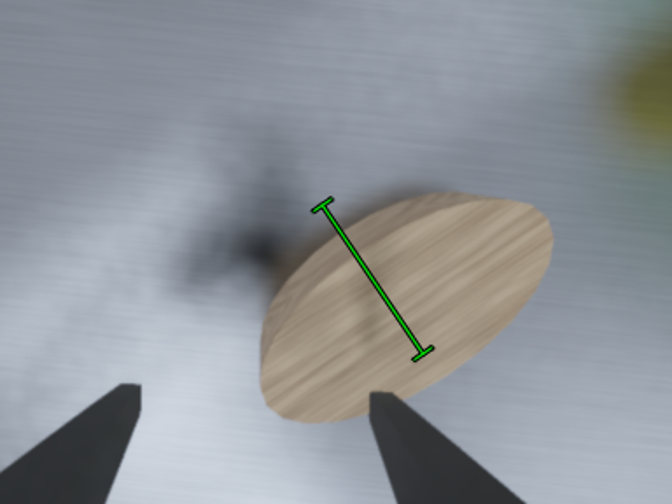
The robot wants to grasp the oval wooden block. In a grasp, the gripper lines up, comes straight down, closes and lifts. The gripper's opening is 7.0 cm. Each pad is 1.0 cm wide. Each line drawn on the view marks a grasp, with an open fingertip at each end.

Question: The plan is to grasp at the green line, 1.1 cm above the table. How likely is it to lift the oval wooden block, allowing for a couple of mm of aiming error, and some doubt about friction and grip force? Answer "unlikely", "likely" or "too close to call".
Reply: likely
